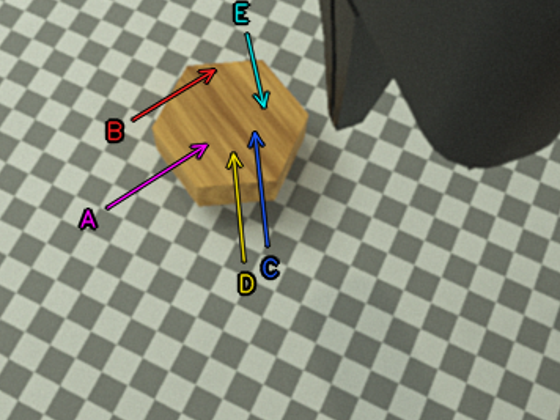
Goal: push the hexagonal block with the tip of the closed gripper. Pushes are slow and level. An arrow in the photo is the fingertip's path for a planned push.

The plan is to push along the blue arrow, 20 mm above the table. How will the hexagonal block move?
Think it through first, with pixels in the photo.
The push goes from (267, 245) to (254, 133).
In the photo, it goes mostly up.
The center of mass is at (230, 132). Projected to the push's height, it's at (230, 126).
The push's line passes right of the center of mass.
Pushing up, right of the center of mass, turns it counterclockwise.
Answer: It slides, and turns counterclockwise by about 20° (seen from above).
